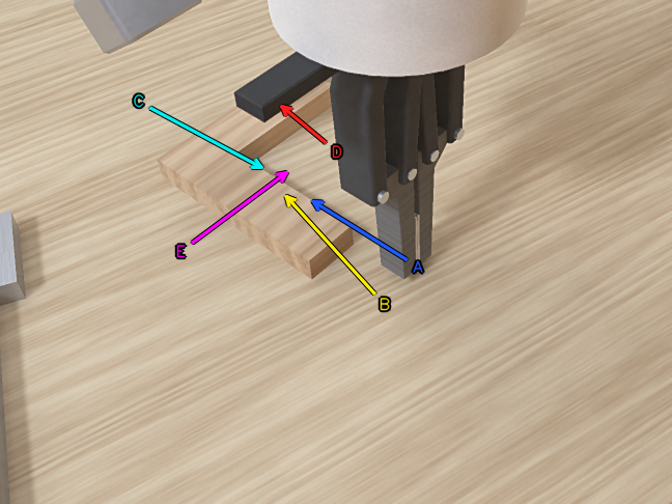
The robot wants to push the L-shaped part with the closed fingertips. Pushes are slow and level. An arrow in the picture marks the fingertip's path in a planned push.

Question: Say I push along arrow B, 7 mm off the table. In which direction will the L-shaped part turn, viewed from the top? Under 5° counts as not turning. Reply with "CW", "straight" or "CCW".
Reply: straight
